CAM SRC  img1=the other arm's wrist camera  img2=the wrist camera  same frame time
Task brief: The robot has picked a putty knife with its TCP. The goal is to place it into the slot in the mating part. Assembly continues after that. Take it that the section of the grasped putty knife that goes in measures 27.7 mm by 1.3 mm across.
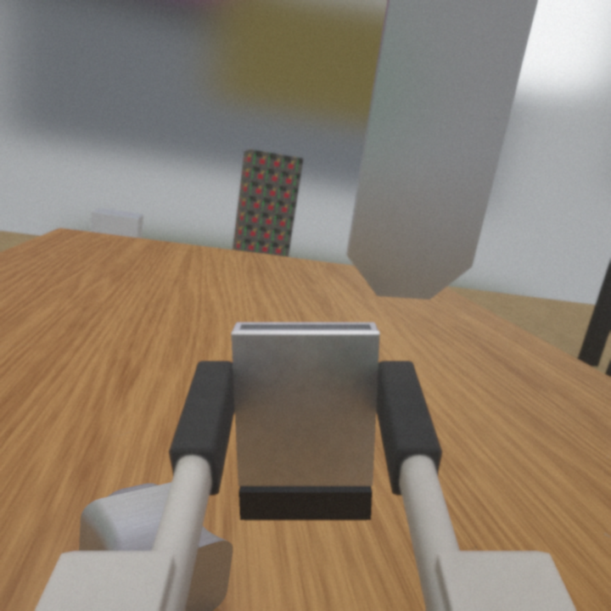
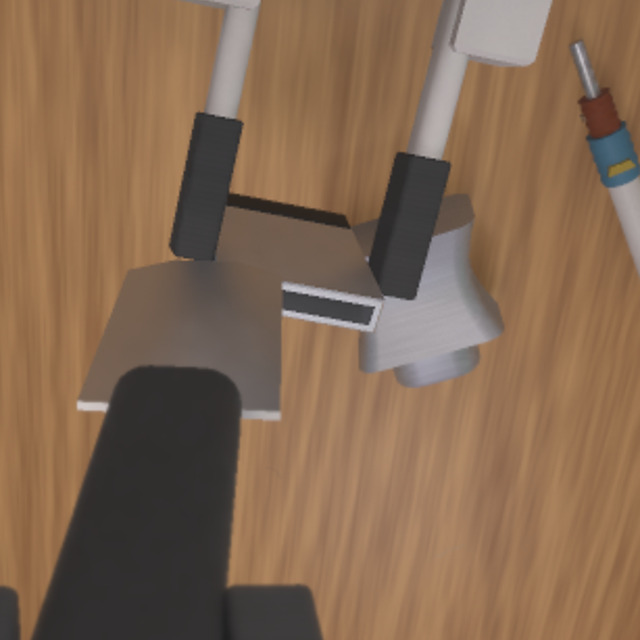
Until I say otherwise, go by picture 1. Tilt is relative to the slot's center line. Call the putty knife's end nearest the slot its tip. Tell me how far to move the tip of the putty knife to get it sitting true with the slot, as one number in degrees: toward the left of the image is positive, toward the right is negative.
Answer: -8°
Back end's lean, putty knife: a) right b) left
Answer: a
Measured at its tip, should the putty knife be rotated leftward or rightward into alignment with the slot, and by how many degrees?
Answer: Rightward, 8°
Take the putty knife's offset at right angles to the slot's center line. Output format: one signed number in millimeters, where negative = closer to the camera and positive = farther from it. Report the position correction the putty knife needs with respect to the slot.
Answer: 6.0
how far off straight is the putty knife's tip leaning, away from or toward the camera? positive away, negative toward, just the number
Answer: +2°
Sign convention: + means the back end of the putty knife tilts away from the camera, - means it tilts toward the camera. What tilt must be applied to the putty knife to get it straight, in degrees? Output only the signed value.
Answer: +2
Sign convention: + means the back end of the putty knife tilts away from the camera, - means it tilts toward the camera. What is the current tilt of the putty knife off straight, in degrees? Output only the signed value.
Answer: -2
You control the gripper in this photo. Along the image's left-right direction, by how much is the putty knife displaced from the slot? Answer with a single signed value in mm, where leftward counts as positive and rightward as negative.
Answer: -21.4 mm
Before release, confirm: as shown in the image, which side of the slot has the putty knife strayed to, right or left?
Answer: Right
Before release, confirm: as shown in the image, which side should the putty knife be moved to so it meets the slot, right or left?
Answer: Left
